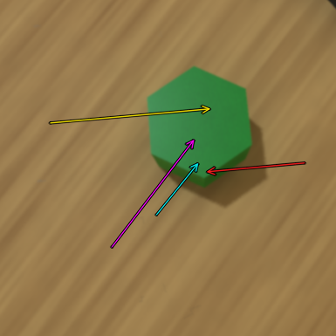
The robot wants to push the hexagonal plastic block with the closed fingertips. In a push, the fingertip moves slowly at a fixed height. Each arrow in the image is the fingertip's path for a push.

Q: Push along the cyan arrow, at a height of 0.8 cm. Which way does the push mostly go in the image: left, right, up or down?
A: up

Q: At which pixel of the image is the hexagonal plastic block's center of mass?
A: [199, 130]

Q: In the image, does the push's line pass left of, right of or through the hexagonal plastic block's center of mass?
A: Right of it

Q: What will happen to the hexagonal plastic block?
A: It slides, and turns counterclockwise by about 15° (seen from above).
